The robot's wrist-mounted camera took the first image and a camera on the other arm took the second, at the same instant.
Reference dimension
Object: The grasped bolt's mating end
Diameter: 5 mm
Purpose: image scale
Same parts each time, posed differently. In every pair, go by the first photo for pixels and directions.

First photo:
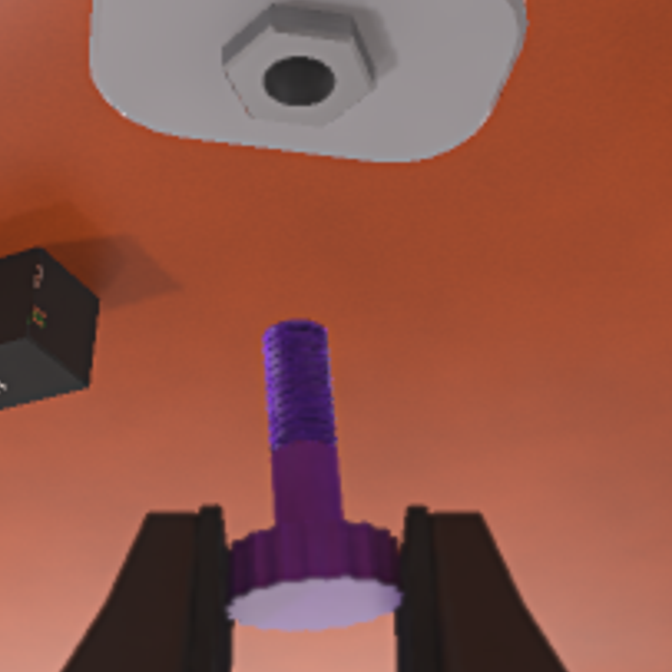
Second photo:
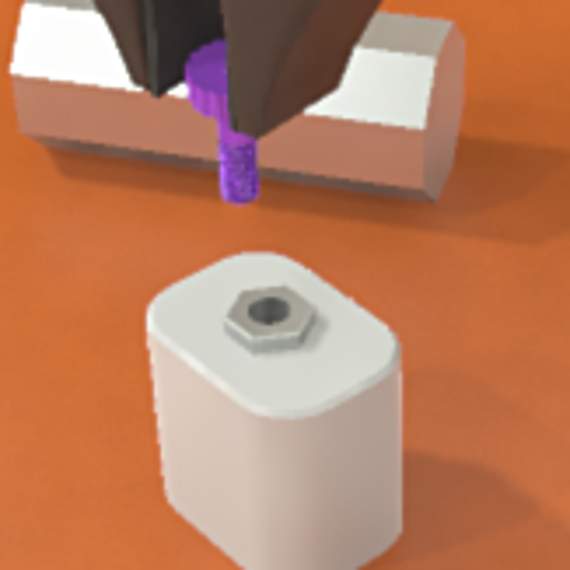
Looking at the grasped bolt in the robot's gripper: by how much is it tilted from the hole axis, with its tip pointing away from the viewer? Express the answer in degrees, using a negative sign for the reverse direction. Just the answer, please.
-4

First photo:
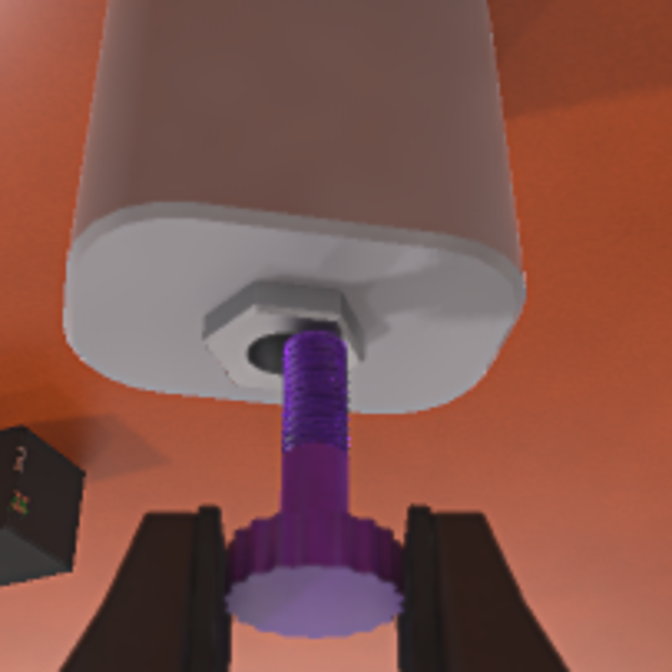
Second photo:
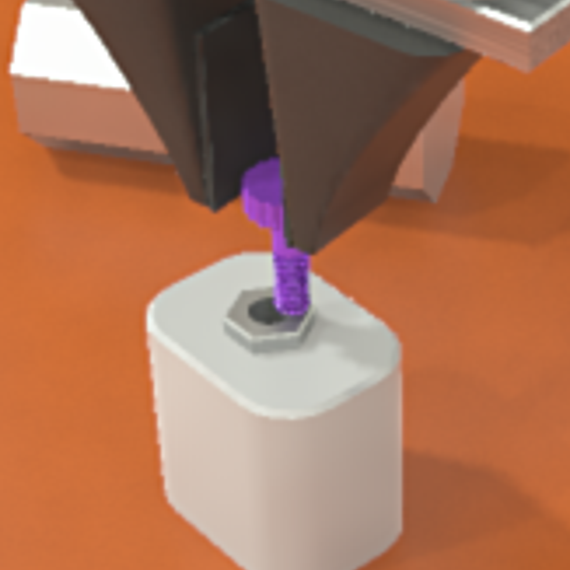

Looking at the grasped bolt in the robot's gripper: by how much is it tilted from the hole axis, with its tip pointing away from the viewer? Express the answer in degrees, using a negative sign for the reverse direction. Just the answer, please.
1

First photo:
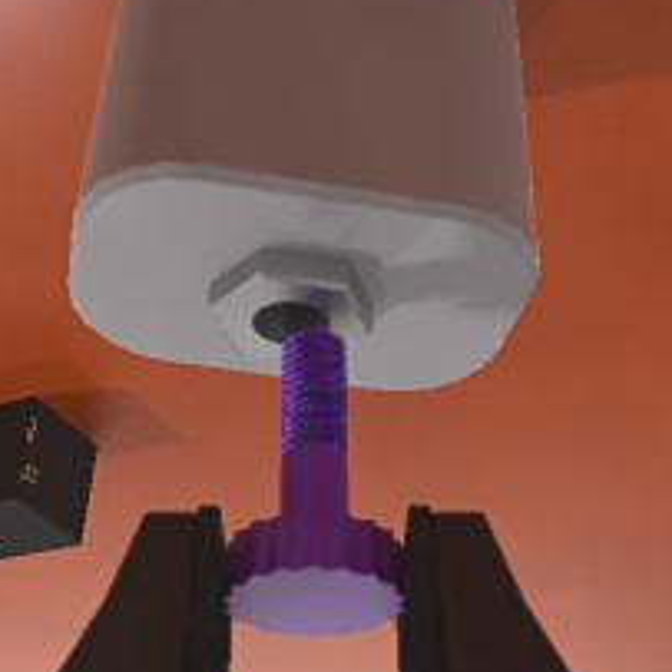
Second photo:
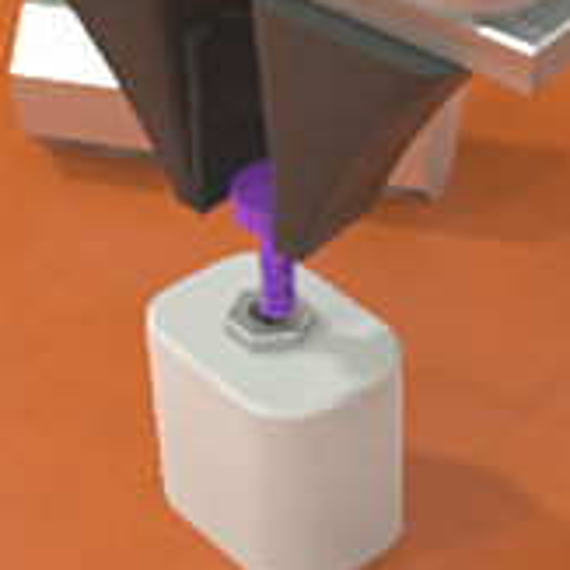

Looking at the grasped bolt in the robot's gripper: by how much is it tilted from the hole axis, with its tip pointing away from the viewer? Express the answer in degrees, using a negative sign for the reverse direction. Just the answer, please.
0

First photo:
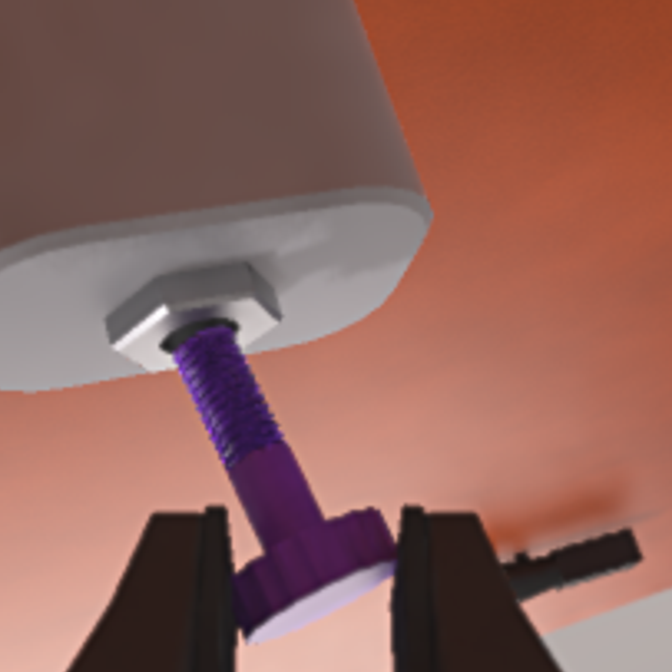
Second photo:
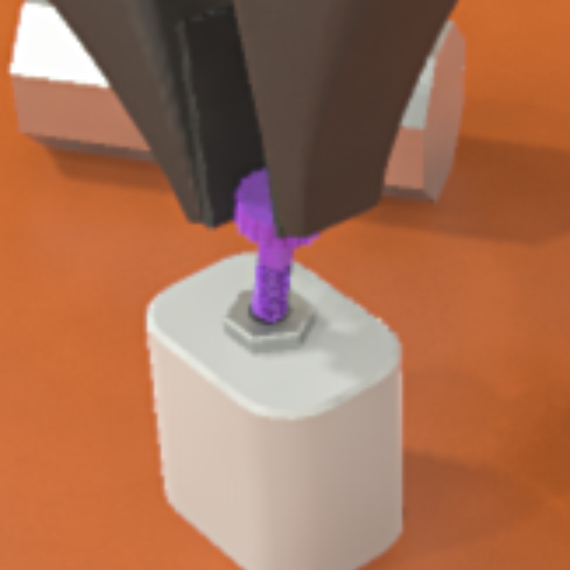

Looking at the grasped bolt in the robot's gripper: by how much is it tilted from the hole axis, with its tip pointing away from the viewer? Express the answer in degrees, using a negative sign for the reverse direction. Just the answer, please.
-1
